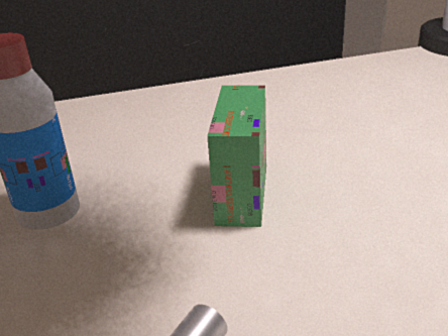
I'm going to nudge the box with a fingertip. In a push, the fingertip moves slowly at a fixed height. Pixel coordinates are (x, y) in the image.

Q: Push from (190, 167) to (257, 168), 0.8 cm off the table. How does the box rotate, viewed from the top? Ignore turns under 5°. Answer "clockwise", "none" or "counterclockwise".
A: clockwise
